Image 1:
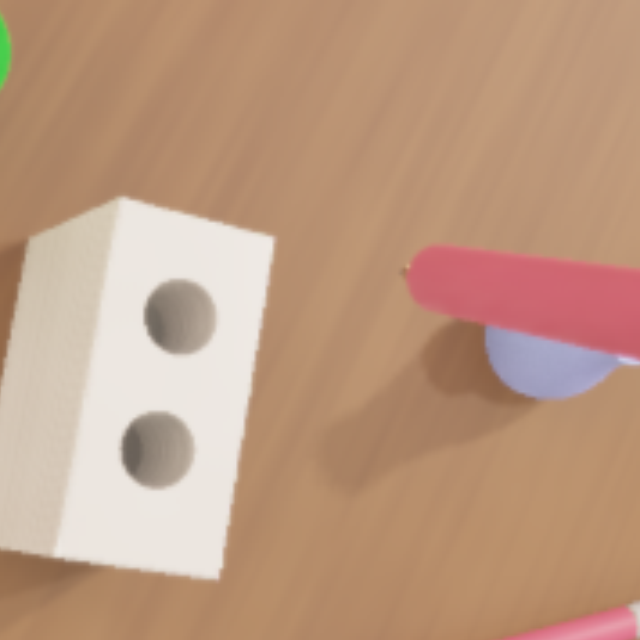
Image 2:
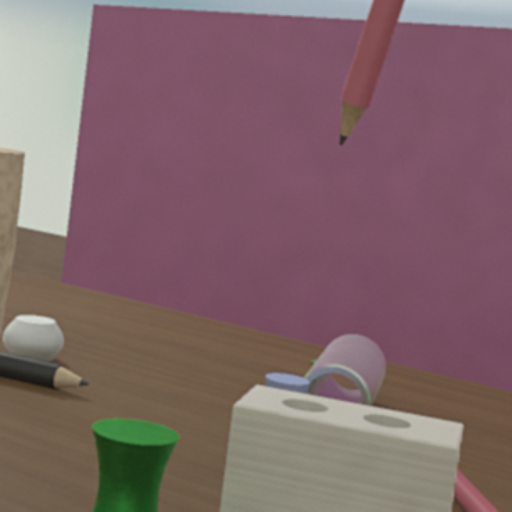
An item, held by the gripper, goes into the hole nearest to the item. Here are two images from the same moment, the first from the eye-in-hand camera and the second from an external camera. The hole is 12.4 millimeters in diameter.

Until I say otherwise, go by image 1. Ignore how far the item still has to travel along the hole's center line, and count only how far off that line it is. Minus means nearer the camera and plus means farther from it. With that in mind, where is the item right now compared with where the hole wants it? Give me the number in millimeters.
+1 mm

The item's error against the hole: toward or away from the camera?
Away

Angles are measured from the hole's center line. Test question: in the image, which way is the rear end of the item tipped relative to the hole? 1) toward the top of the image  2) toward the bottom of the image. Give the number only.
2

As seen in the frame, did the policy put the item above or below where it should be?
Below

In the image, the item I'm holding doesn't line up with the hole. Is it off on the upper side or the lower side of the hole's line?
lower

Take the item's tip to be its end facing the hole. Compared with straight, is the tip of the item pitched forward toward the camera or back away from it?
The tip is pitched back away from the camera.

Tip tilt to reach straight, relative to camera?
11° toward the camera.

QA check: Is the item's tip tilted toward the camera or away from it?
The tip is tilted 11° away from the camera.
